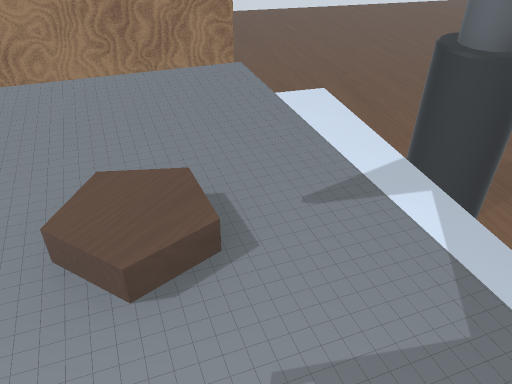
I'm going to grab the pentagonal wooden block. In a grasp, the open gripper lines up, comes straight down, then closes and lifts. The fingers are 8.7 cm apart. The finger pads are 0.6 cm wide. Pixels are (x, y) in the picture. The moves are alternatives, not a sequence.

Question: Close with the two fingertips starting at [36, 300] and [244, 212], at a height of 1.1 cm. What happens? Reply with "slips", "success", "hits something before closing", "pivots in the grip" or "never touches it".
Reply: success

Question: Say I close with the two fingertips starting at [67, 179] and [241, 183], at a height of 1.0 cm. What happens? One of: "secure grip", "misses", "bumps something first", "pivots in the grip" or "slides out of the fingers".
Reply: slides out of the fingers

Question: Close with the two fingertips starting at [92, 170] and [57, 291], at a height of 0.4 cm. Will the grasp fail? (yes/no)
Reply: yes

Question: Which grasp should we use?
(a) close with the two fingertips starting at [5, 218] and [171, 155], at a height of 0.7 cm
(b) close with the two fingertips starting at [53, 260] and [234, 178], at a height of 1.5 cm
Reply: (b)

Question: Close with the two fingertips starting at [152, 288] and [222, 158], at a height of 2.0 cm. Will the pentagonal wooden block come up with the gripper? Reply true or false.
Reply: false

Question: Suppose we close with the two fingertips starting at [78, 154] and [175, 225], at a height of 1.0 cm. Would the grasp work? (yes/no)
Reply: no

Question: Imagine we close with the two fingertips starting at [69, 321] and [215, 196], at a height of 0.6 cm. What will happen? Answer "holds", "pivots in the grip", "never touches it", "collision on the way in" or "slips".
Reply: holds

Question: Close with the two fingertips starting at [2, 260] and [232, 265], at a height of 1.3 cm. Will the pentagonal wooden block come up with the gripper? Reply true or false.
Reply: false
